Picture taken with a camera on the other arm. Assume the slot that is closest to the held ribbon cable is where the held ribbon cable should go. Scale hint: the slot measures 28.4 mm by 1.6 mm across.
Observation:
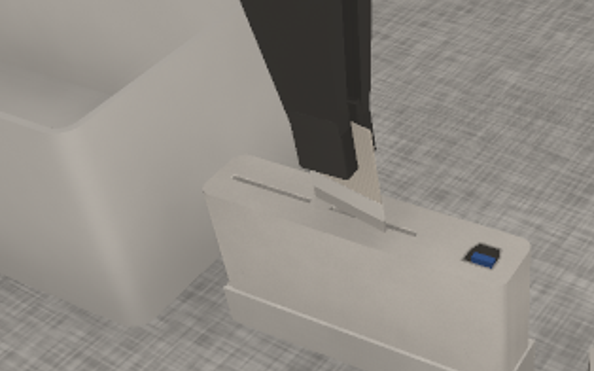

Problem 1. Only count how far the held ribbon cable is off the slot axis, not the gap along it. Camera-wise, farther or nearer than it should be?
Farther

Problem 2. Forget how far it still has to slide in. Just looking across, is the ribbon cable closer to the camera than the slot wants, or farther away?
farther away

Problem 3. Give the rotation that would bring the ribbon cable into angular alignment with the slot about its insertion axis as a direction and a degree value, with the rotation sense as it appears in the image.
anticlockwise 12 deg

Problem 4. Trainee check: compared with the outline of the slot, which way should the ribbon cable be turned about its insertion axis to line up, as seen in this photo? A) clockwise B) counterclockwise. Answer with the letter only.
B

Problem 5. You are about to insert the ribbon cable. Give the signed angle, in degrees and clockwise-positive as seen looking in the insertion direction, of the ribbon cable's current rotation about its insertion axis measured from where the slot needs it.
+12°

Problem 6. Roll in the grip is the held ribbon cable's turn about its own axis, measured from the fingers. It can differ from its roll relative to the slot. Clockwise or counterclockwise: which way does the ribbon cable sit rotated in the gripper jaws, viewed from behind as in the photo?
Clockwise

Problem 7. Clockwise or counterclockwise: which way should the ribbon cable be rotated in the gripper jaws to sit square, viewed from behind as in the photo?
Counterclockwise

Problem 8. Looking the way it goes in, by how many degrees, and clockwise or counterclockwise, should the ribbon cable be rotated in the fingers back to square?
It should be rotated 12° counterclockwise back to square.

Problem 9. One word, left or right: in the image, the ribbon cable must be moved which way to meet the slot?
right

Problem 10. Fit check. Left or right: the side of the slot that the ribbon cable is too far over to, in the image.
Left
